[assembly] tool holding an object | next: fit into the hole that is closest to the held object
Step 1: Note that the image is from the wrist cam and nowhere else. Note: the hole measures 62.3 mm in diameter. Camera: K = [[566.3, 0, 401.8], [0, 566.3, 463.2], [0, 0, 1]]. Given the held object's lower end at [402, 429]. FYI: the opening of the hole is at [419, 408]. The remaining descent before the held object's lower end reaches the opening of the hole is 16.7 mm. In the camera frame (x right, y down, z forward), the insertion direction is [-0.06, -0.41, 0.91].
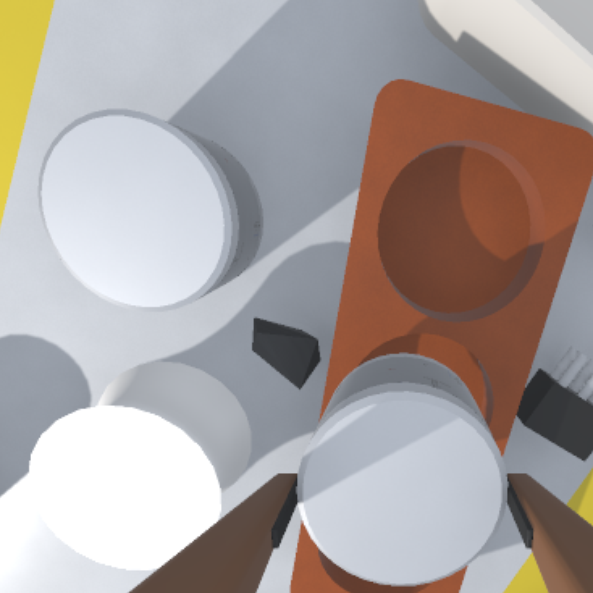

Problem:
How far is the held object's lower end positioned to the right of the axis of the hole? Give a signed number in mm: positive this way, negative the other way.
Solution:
-8.4
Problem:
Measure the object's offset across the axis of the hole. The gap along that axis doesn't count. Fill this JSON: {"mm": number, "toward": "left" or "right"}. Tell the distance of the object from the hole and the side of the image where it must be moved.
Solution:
{"mm": 8.4, "toward": "right"}
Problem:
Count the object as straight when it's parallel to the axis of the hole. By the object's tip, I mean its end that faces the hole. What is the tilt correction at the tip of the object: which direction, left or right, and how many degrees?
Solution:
Left, 2°
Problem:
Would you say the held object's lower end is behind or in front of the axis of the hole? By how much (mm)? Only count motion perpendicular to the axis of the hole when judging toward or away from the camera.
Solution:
behind, 0.8 mm
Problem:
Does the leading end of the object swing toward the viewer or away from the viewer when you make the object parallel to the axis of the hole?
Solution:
toward
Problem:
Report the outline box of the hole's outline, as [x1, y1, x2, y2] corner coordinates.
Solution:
[344, 333, 493, 476]
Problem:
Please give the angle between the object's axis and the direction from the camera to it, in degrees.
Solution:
17 degrees
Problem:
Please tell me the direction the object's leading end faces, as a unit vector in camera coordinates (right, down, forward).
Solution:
[0.00, -0.34, 0.94]
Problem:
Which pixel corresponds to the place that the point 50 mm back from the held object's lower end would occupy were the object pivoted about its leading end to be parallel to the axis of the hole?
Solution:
[411, 486]
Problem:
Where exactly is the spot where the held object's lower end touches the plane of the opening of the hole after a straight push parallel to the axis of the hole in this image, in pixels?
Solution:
[399, 414]
